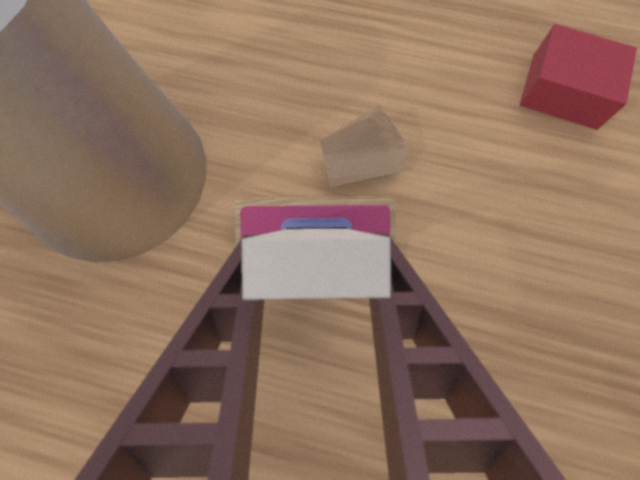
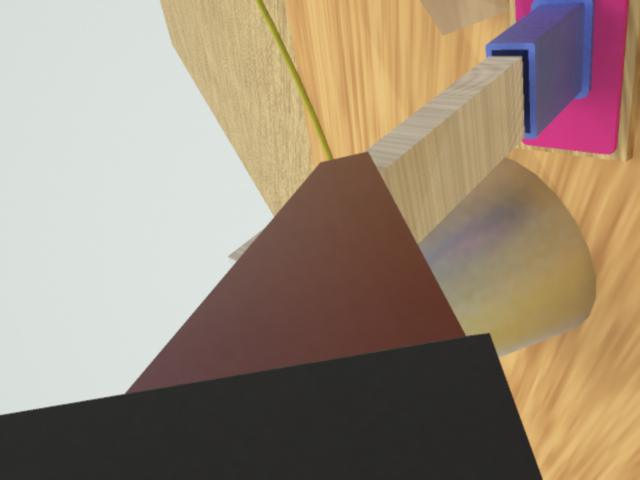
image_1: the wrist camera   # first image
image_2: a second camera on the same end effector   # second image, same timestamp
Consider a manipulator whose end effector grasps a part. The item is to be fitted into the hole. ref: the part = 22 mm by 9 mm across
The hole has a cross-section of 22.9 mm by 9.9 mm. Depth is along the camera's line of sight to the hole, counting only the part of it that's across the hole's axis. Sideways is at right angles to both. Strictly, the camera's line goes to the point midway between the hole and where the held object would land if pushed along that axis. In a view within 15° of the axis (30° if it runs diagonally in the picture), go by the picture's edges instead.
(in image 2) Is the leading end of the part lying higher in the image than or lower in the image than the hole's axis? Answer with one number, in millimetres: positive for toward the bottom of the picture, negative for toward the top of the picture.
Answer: 0
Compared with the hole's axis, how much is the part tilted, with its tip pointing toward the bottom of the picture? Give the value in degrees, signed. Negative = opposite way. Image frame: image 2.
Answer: 0
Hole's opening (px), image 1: (316, 240)
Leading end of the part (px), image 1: (316, 241)
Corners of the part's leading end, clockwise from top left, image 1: (285, 229), (346, 228), (346, 253), (286, 253)
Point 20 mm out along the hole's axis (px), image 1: (316, 243)
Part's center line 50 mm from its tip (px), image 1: (316, 250)
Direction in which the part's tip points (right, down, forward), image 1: [-0.01, -0.05, 1.00]
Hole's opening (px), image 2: (511, 92)
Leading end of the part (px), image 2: (507, 97)
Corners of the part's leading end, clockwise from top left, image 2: (488, 56), (522, 56), (524, 137), (493, 133)
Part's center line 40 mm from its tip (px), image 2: (422, 172)
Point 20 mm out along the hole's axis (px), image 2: (473, 126)
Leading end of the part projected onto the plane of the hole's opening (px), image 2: (511, 93)
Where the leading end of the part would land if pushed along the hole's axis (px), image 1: (316, 241)
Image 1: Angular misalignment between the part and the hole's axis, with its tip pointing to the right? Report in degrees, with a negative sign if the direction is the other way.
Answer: 0
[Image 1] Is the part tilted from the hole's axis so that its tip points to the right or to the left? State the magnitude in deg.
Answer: 0°
